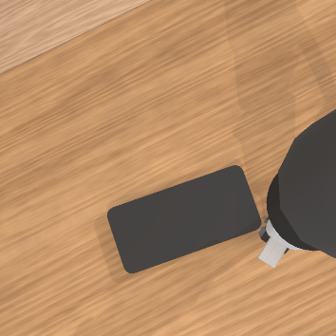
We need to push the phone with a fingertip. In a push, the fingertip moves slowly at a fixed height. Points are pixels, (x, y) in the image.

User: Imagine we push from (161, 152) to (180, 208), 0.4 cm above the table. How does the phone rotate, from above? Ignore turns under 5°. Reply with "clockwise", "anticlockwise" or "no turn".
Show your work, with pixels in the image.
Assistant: In the image, it goes mostly down.
The center of mass is at (184, 219).
The push's line passes through the center of mass.
Pushing down, through the center of mass, slides it with almost no turn.
Answer: no turn
